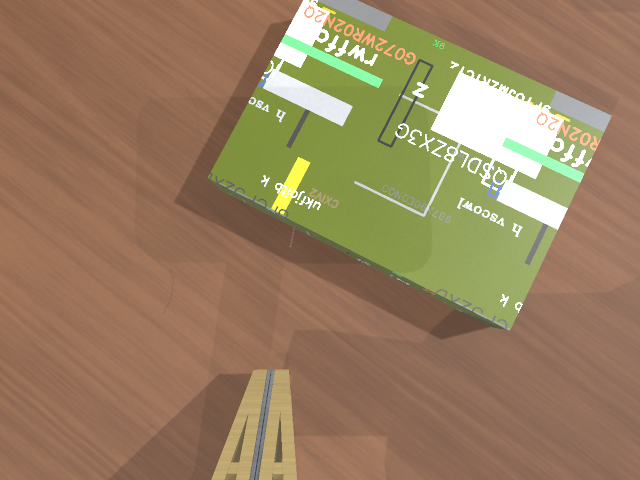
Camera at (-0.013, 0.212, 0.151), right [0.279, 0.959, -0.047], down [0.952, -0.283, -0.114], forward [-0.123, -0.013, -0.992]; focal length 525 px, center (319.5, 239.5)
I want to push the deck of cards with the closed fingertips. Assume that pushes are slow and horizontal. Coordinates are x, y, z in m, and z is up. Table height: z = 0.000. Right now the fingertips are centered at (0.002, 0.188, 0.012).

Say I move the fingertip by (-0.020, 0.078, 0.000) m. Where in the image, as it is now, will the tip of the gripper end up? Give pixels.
(535, 225)

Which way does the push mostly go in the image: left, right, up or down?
right

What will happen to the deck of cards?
It slides, and turns counterclockwise by about 30° (seen from above).
